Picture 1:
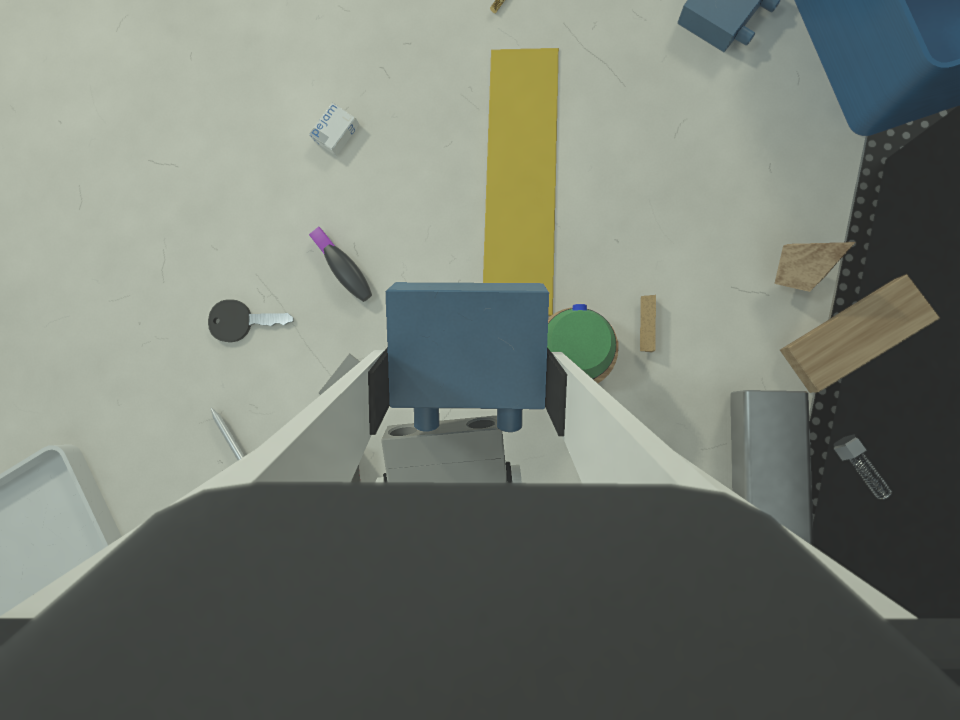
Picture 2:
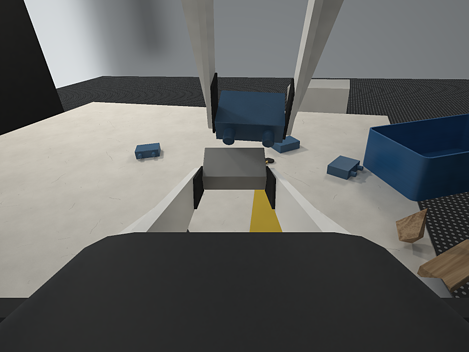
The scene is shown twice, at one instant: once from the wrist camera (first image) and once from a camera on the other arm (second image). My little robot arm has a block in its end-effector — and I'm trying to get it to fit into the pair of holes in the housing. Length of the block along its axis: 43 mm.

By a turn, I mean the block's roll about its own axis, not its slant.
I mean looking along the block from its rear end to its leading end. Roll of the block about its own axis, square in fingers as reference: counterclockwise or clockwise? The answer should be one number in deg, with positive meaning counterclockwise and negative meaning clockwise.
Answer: -2
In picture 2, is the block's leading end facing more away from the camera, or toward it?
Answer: Toward
